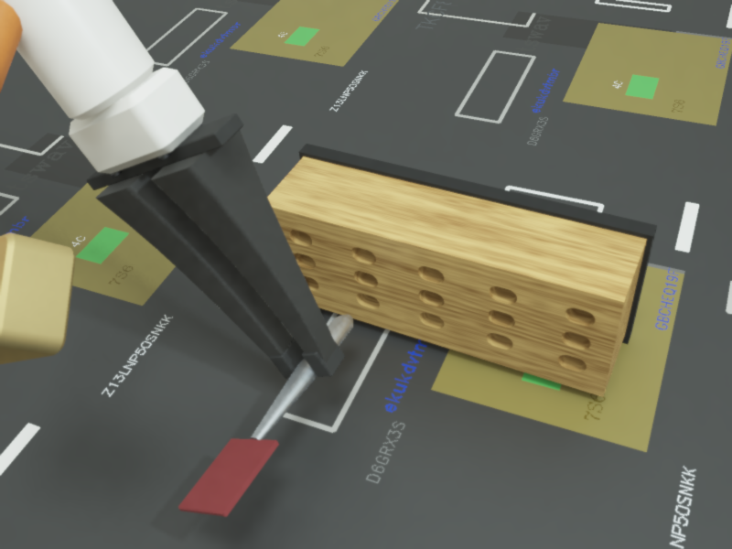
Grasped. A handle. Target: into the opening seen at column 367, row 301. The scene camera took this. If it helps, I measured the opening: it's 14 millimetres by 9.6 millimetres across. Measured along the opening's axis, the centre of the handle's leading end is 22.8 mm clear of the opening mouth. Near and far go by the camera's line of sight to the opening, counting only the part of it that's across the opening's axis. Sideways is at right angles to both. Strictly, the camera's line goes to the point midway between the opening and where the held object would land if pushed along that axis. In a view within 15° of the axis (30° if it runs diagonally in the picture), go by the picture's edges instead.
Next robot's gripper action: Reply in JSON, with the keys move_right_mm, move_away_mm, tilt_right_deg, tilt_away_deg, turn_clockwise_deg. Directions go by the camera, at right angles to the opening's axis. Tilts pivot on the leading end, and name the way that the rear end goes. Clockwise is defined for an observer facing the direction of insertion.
{"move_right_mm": 4.1, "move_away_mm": 8.2, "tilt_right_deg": 2, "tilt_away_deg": 1, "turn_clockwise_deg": 29}
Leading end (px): [346, 318]
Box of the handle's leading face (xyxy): [340, 314, 352, 322]
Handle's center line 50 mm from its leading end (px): [295, 386]
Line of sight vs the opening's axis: 53°
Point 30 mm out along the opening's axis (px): [342, 340]
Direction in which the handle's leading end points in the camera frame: [0.47, -0.61, 0.64]
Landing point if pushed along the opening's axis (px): [366, 288]
